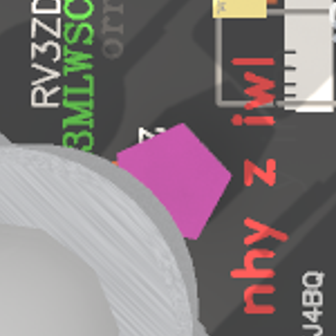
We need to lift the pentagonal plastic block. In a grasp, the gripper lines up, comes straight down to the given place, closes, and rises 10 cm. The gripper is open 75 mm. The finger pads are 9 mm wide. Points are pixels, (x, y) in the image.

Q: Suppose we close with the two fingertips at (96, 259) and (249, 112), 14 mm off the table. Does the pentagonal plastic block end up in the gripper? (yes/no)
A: yes
